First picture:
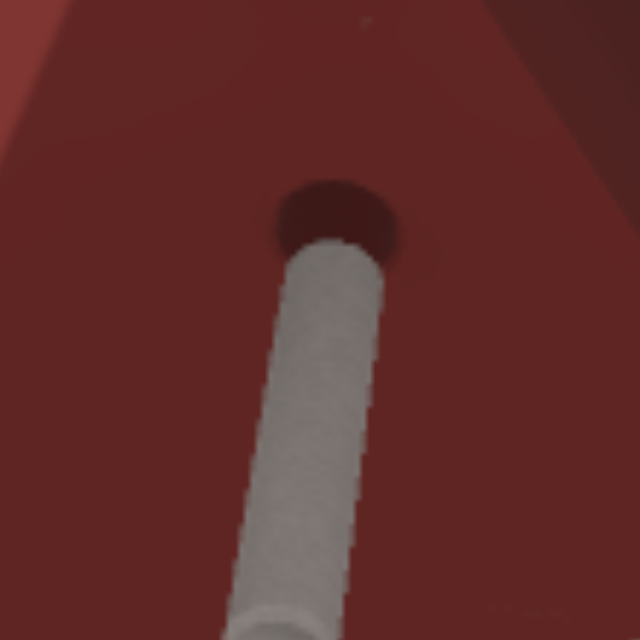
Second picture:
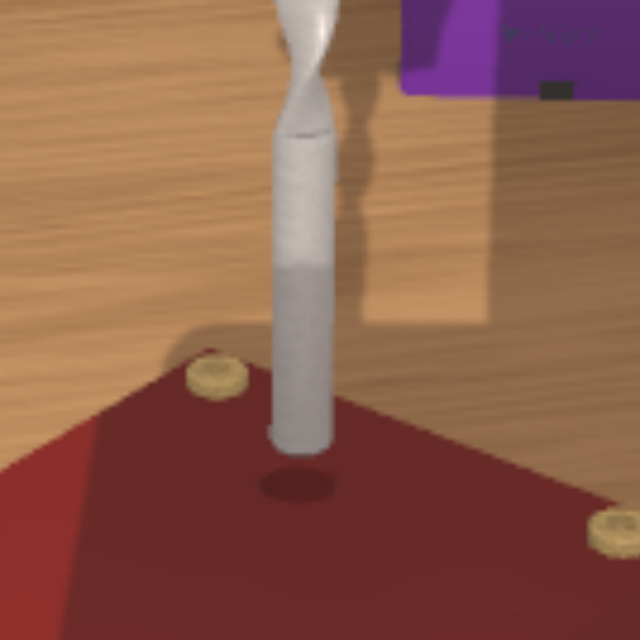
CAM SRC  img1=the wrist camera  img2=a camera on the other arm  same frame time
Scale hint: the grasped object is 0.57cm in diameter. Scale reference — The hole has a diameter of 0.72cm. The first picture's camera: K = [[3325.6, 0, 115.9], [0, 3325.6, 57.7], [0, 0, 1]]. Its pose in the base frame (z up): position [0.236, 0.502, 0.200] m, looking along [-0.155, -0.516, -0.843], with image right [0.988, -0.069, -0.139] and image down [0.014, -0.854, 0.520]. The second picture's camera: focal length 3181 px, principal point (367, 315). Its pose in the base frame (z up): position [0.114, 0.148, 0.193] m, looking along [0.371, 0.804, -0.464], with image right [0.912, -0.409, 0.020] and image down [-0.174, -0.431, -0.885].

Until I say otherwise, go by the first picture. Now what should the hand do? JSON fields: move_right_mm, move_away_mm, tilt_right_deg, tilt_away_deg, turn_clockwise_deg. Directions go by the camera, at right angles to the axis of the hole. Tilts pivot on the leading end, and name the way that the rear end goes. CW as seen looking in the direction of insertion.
{"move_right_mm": -0.3, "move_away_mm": 0.0, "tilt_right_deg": 0, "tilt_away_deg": 0, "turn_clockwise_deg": 0}
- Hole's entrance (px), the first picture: (336, 236)
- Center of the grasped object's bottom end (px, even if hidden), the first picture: (334, 276)
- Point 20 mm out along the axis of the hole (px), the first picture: (305, 443)
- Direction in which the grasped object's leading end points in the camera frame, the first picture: [0.14, -0.52, 0.84]
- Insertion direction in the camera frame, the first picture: [0.14, -0.52, 0.84]
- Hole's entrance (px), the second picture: (297, 481)
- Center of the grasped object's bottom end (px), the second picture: (300, 444)
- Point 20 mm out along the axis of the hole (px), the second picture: (300, 296)
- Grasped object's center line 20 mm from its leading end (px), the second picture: (303, 257)
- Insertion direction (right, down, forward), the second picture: [-0.02, 0.89, 0.46]
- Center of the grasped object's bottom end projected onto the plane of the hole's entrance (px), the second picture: (300, 481)
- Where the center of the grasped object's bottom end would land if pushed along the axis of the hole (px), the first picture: (340, 237)
